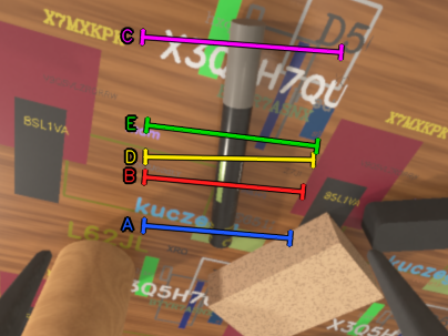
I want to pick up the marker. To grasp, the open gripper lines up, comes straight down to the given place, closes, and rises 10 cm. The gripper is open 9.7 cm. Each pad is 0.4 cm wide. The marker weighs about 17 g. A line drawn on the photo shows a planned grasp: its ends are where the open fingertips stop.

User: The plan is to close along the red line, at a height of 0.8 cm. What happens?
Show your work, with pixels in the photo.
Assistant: Open fingertips: [144, 177] and [302, 191]
Way in: clear.
The fingers overlap it by 0.8 cm from their tips.
Width at the pads: 1.5 cm
Once gripped, the pads press on it head-on.
Weight: about 17 g
Center of mass: [231, 150], 2.4 cm horizontally from the middle of where it's gripped
The pads can hold that.
Answer: It's held firmly, and lifts cleanly.
